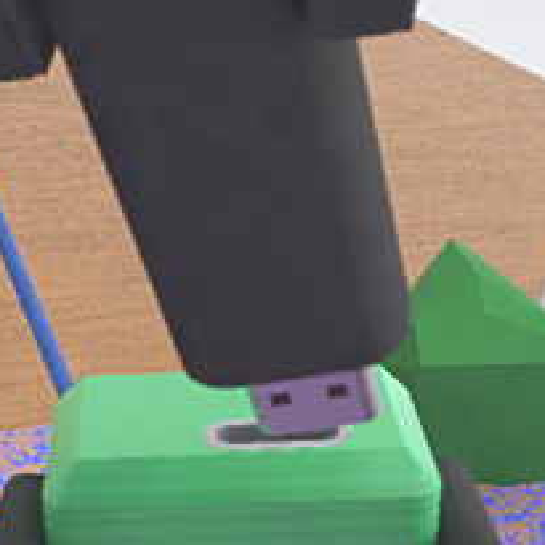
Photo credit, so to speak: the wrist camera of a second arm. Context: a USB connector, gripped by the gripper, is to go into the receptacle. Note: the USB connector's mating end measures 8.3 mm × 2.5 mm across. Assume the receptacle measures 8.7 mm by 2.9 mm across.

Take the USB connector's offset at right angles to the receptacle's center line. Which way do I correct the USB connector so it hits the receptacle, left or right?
left
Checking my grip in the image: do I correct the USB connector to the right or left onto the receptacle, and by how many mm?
Left, 2.9 mm
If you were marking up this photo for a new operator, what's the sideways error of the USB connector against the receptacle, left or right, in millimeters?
Right, 2.9 mm
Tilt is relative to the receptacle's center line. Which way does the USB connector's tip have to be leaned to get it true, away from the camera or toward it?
Toward
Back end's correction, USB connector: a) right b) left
a
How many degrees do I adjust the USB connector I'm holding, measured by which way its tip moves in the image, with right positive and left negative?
-14°
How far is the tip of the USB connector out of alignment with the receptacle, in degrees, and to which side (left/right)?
14 degrees, right
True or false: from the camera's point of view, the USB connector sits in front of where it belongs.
True
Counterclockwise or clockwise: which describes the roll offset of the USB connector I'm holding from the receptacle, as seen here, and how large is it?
Clockwise, 10°.
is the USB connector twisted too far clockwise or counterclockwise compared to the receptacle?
clockwise
